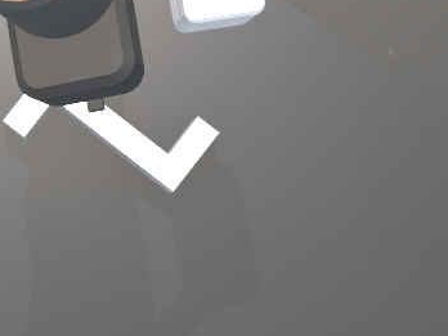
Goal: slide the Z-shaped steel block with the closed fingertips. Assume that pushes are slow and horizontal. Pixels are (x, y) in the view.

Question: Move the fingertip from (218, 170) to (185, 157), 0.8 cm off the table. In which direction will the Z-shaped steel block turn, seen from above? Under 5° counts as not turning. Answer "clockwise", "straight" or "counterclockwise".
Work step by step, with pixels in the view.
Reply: In the view, it goes mostly left.
The center of mass is at (109, 128).
The push's line passes through the center of mass.
Pushing left, through the center of mass, slides it with almost no turn.
Answer: straight
